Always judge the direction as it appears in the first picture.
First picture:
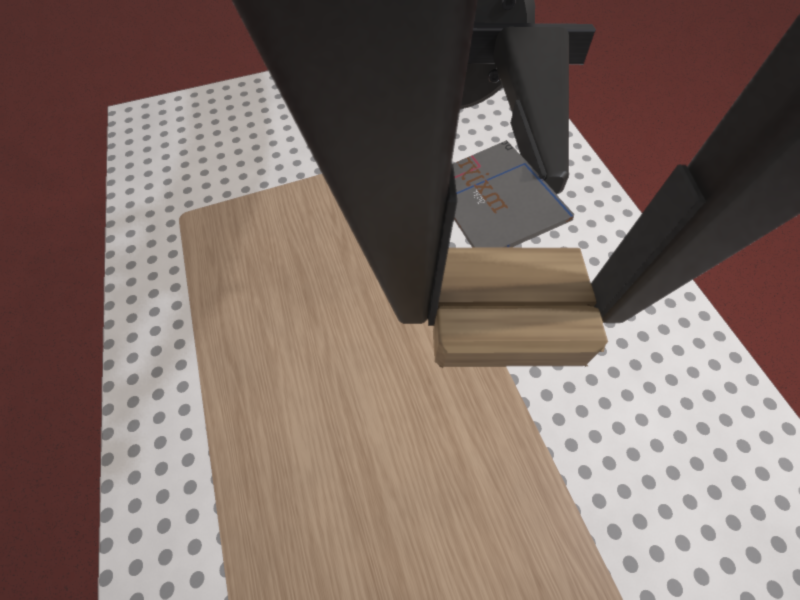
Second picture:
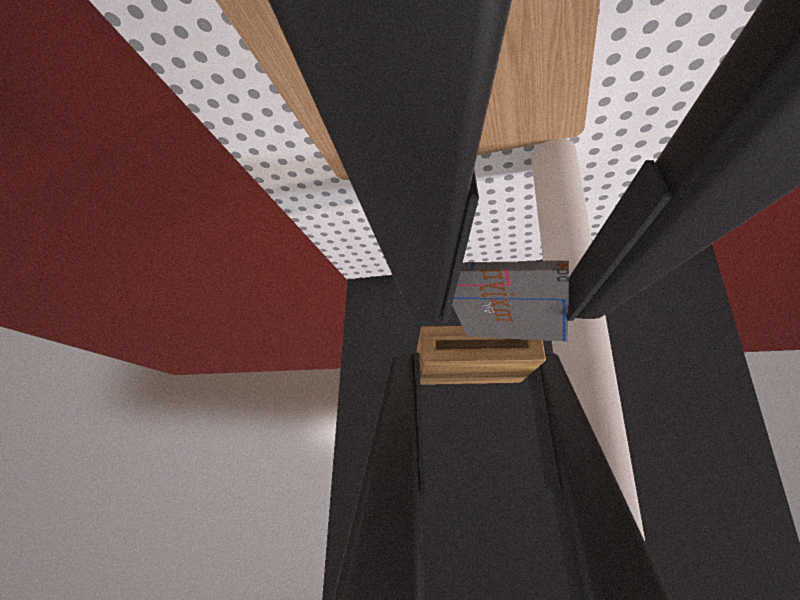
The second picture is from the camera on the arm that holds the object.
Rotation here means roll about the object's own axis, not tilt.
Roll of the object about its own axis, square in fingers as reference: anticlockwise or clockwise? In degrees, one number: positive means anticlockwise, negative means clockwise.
+13
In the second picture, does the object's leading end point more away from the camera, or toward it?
Away
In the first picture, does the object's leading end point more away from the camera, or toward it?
Toward
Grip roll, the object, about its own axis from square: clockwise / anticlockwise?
Anticlockwise
